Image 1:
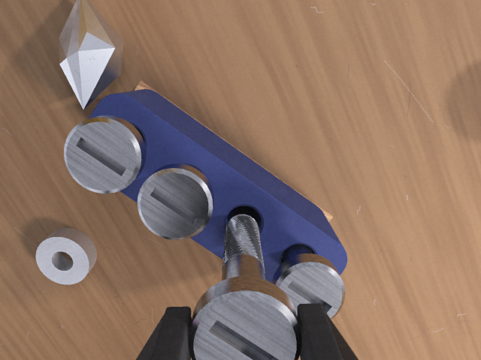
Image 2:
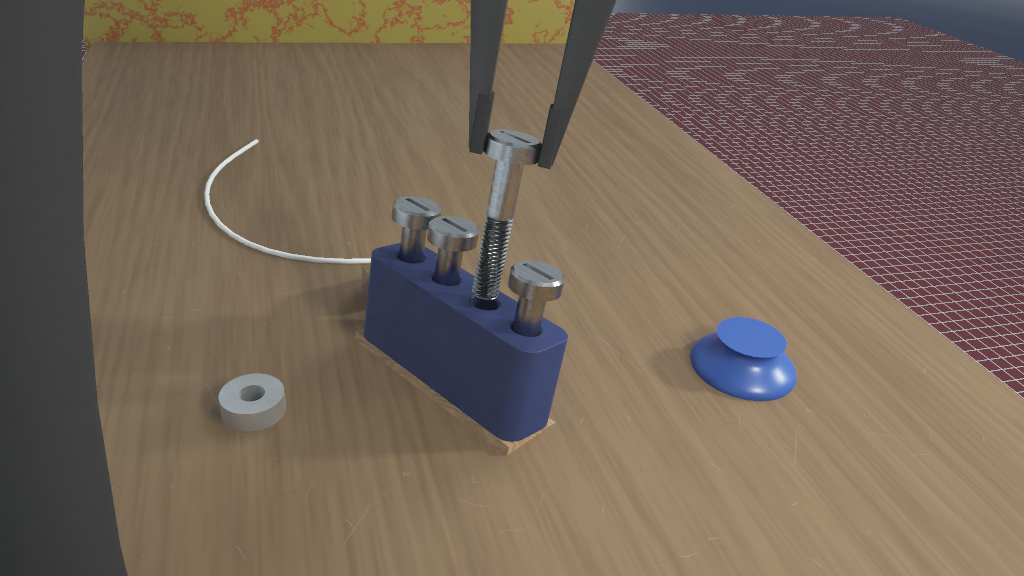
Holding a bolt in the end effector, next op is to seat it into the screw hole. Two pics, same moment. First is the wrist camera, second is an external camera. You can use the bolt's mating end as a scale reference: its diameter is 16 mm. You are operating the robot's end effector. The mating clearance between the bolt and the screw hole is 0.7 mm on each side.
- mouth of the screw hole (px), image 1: (243, 223)
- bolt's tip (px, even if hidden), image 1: (242, 229)
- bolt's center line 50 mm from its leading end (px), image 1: (243, 273)
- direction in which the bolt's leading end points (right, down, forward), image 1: [0.00, -0.21, 0.98]
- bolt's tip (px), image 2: (484, 294)
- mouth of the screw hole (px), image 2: (484, 302)
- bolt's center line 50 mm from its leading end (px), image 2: (499, 215)
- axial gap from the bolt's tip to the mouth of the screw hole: 5.3 mm
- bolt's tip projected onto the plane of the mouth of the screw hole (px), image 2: (483, 302)
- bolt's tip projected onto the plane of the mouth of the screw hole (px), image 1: (242, 225)

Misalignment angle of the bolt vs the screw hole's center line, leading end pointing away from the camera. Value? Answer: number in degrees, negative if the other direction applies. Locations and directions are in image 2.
-1

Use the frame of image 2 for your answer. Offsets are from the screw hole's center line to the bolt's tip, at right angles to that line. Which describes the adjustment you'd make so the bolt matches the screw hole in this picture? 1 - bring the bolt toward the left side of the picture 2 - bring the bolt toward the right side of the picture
2

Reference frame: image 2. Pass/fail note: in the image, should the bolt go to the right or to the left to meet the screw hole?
To the right
